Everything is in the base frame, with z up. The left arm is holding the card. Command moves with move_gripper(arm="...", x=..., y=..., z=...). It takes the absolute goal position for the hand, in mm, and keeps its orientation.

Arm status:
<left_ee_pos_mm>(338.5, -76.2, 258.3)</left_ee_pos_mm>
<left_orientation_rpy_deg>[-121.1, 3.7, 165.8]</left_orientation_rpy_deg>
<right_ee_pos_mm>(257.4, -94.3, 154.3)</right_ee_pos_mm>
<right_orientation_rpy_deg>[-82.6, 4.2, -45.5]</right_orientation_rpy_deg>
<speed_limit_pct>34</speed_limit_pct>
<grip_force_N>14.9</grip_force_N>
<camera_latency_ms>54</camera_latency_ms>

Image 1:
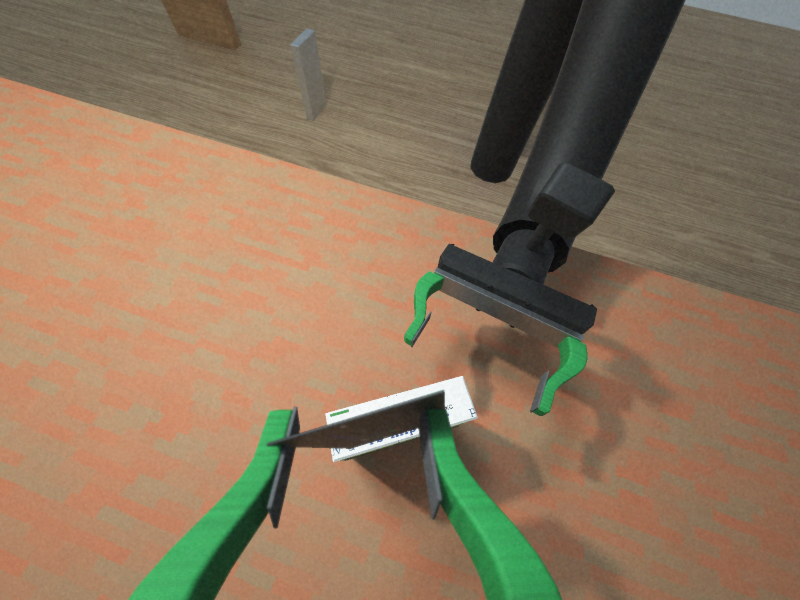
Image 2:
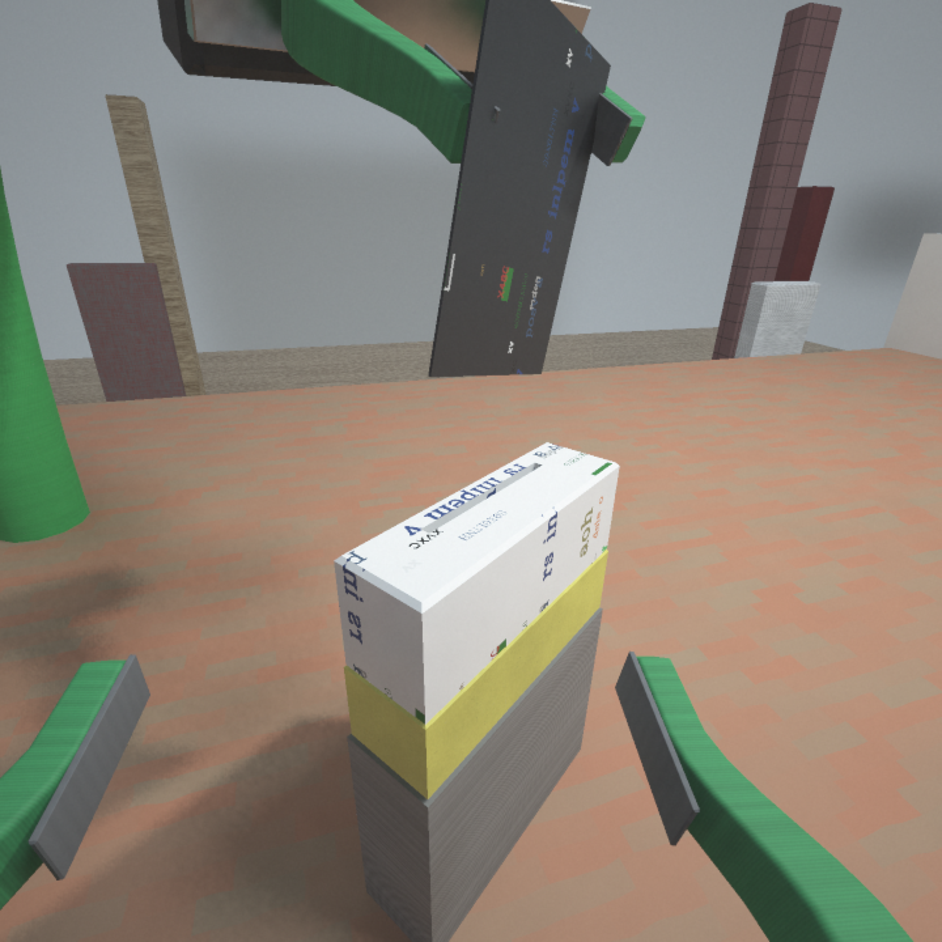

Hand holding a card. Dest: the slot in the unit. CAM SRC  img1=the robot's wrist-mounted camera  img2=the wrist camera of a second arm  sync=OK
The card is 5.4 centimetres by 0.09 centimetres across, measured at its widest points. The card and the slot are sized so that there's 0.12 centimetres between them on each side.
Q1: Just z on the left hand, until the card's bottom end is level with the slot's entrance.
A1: move_gripper(arm="left", x=338.5, y=-76.2, z=224.1)

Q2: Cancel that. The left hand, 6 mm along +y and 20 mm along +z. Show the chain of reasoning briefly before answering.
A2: Now at (338.5, -76.2, 258.3)
Move by (0.0, 6.0, 20.0)
x: 338.5 + 0.0 = 338.5
y: -76.2 + 6.0 = -70.2
z: 258.3 + 20.0 = 278.3
Answer: move_gripper(arm="left", x=338.5, y=-70.2, z=278.3)
